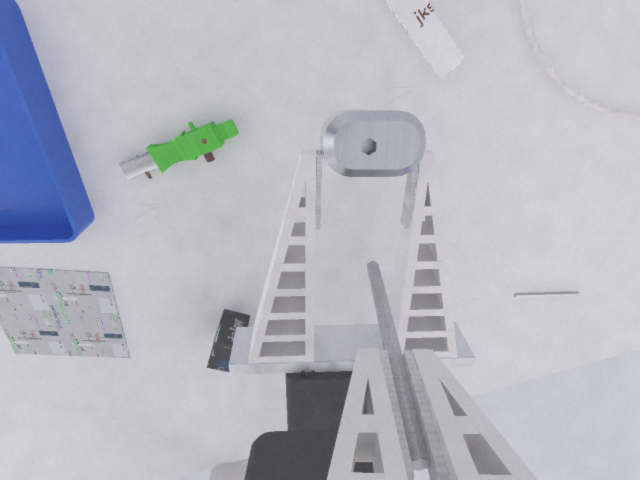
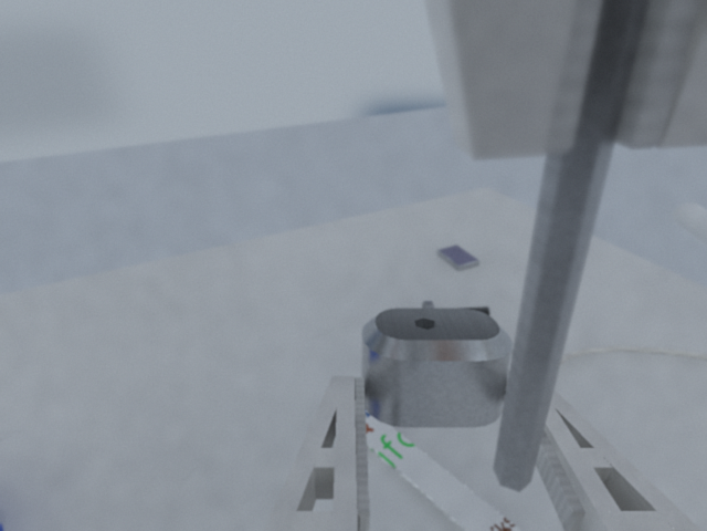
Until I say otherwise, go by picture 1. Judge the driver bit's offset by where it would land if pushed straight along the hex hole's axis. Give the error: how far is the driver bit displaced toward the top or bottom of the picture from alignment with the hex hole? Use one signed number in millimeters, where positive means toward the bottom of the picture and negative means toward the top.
+32.9 mm

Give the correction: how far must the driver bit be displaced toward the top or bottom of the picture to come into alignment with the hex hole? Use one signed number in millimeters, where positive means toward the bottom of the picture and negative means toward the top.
-32.9 mm

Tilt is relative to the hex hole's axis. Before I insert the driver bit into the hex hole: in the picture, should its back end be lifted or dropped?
Lifted

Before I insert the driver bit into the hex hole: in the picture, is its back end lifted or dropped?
Dropped

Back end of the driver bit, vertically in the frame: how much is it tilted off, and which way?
8°, down

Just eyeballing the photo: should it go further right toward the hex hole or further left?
It should go further left.

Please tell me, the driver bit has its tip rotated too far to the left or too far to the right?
Too far to the right.
